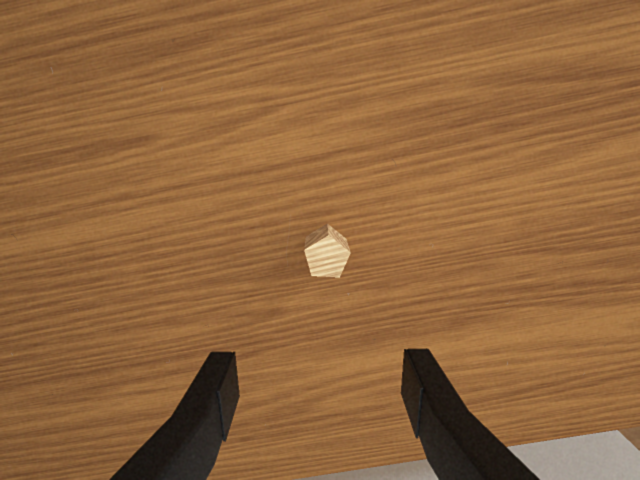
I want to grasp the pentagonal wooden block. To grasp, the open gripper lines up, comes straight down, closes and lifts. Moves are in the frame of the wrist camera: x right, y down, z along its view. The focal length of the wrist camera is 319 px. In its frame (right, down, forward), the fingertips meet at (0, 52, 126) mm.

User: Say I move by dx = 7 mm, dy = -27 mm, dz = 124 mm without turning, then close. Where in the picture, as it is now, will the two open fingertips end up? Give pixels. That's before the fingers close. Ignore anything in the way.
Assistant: (287, 272) and (370, 271)

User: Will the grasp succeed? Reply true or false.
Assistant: true
